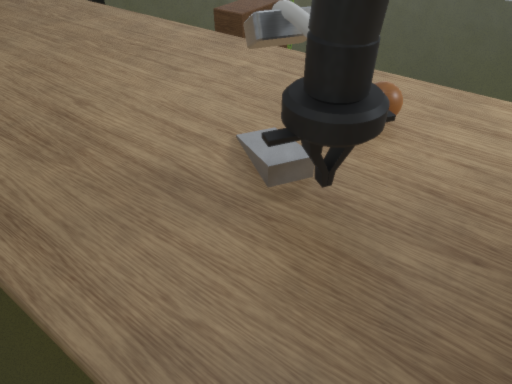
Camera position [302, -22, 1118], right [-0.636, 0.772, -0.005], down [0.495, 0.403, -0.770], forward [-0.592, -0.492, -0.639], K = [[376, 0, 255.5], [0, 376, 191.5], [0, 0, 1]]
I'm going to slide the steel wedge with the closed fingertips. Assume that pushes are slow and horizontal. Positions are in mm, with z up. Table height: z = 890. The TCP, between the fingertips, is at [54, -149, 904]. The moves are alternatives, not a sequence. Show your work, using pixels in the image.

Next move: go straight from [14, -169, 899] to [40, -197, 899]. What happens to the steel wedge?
Center of mass: [276, 155]
Path: [325, 158] to [288, 160]
Looking along the push, its line passes 10 mm left of the center of mass.
Pushing on the left turns it clockwise.
Answer: It slides, and turns clockwise by about 15° (seen from above).

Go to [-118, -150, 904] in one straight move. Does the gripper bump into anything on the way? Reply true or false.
Path of the gripper's tip: [323, 181] to [398, 112]
Height above the table: 14 mm to 14 mm
After 140 mm, a finger hits the ball at [391, 109].
Answer: true

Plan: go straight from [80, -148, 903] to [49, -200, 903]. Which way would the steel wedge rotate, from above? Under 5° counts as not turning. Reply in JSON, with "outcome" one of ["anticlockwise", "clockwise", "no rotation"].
Center of mass: [276, 155]
Path: [308, 197] to [280, 160]
Looking along the push, its line passes 2 mm left of the center of mass.
That leaves almost no lever to turn it.
Answer: {"outcome": "no rotation"}

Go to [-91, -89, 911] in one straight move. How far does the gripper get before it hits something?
Path of the gripper's tip: [323, 181] to [444, 132]
Height above the table: 14 mm to 21 mm
Nothing is in the way.
Answer: All the way

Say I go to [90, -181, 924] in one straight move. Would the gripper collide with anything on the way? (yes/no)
Path of the gripper's tip: [323, 181] to [271, 169]
Height above the table: 14 mm to 34 mm
Nothing is in the way.
Answer: no
